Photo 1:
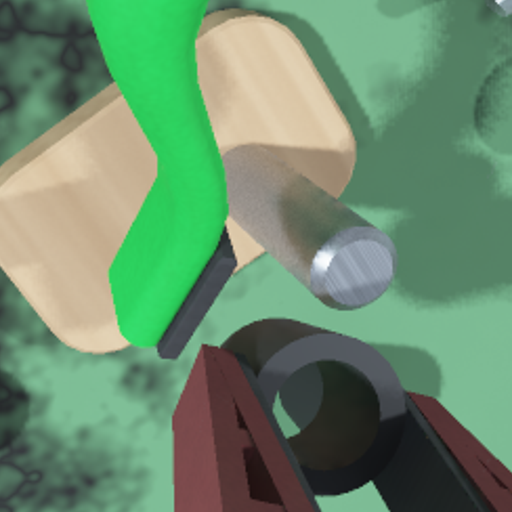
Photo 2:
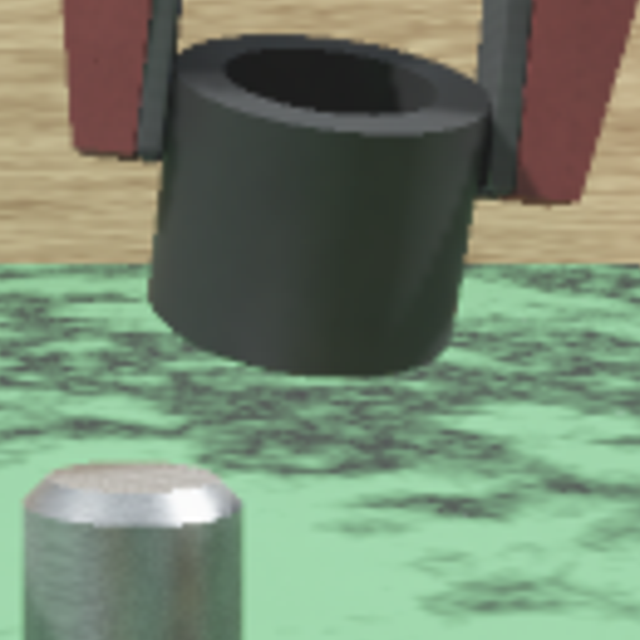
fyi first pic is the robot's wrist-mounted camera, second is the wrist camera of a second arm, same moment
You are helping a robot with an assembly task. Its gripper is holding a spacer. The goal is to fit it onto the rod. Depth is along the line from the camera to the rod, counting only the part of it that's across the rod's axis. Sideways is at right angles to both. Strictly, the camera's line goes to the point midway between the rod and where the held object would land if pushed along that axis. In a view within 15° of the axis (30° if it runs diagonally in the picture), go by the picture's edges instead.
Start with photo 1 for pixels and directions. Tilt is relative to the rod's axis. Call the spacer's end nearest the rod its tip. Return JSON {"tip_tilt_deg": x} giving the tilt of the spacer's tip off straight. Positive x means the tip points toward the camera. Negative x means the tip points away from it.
{"tip_tilt_deg": -14}

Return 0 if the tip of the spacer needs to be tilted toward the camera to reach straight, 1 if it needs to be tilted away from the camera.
0

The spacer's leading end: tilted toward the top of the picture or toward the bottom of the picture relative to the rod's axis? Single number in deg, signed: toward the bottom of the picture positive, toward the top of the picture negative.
12

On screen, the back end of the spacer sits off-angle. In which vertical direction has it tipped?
Up

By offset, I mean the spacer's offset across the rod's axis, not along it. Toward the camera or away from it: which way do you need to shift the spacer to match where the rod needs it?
Away

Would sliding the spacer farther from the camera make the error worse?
No
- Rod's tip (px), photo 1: (359, 273)
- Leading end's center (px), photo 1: (275, 390)
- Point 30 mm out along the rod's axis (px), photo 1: (477, 369)
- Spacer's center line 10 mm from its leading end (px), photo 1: (303, 404)
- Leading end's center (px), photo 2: (298, 313)
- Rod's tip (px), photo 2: (132, 476)
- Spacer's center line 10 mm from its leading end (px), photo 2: (317, 178)
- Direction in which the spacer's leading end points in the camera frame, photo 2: [-0.08, 0.94, 0.32]
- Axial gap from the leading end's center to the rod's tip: 8.2 mm
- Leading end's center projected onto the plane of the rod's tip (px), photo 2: (298, 431)
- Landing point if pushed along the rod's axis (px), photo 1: (252, 363)
